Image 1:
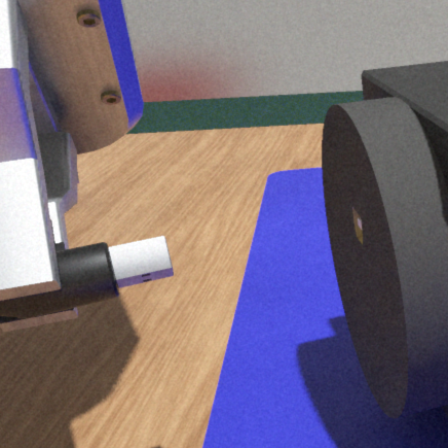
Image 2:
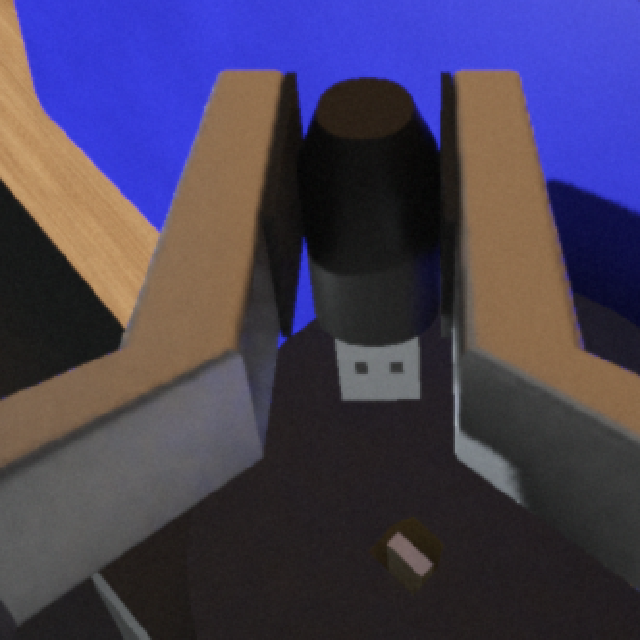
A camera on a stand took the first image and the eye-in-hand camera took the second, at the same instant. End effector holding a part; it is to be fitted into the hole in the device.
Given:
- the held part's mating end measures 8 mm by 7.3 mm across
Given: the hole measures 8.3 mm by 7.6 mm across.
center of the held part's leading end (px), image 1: (169, 257)
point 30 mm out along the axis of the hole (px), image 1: (234, 248)
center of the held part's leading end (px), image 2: (382, 370)
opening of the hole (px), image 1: (358, 226)
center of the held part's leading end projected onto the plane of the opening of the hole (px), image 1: (359, 222)
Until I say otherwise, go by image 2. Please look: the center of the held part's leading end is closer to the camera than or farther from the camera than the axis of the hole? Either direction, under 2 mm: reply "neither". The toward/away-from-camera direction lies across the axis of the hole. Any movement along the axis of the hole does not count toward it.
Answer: neither
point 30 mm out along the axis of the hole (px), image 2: (408, 439)
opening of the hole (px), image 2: (409, 551)
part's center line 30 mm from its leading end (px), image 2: (368, 164)
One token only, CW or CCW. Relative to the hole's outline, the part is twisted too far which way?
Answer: CCW
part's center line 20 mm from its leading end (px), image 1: (74, 277)
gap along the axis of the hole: 44.2 mm
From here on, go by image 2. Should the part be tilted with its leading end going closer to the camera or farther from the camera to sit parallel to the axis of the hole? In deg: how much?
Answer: farther, 3 degrees
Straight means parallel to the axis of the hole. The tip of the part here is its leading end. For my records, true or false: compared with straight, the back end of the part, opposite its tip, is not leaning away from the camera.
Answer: False
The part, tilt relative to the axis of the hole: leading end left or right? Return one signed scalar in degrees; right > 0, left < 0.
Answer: 1
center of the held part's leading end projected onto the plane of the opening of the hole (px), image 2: (391, 550)
